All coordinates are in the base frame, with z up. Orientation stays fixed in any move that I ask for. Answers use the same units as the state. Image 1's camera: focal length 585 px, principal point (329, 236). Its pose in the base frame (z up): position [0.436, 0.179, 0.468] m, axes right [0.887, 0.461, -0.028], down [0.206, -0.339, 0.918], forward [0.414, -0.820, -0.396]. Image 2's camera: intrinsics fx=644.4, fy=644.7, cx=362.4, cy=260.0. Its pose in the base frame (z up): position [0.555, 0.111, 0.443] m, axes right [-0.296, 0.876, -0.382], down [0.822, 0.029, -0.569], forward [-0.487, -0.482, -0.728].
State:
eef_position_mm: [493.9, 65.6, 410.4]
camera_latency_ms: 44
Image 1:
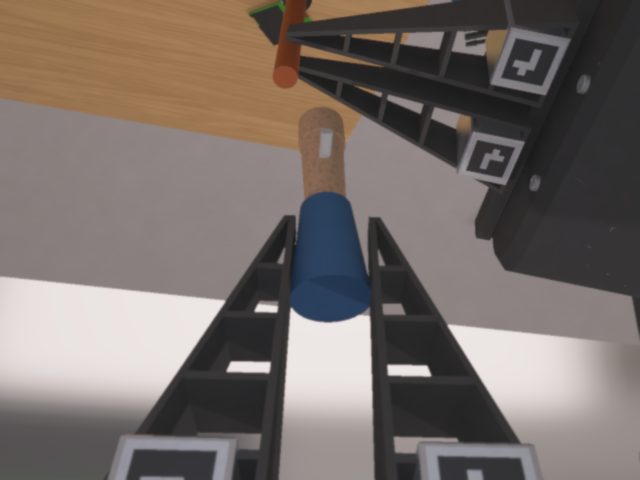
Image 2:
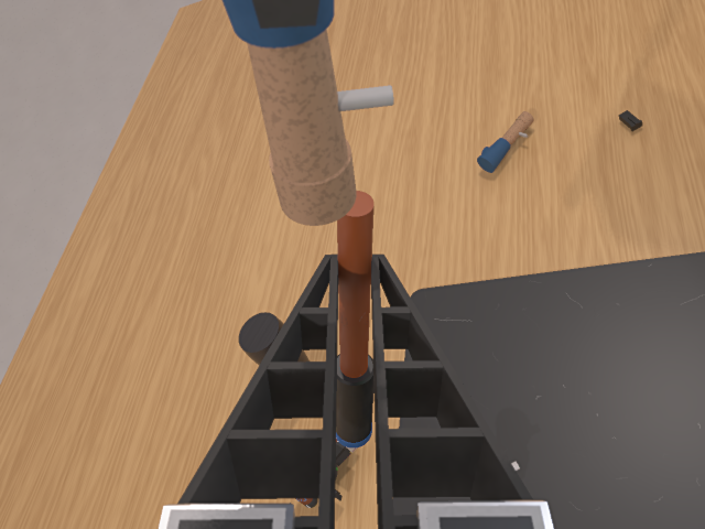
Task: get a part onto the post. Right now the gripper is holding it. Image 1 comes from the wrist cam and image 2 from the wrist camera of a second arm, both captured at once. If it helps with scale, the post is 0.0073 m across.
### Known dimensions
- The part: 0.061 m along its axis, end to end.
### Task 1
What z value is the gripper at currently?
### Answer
410.4 mm
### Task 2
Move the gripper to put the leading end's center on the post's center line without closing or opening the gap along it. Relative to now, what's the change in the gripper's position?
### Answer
[-12.9, 1.4, -3.0]
